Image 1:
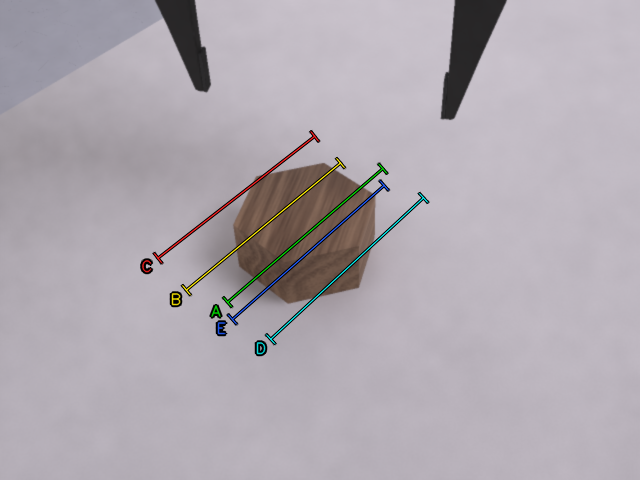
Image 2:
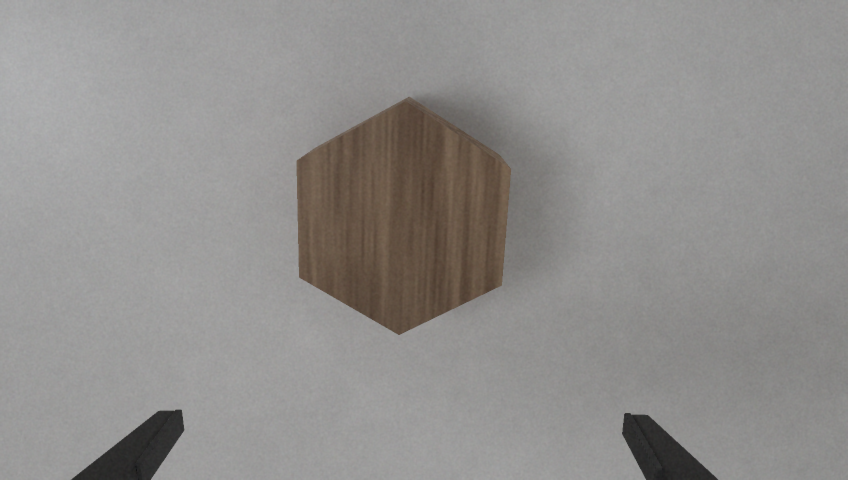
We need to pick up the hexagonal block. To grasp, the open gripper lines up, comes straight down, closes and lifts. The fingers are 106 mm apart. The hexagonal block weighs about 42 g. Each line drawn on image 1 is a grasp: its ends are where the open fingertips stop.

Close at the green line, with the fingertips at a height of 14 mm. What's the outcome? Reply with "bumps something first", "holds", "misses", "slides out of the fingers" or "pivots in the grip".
holds
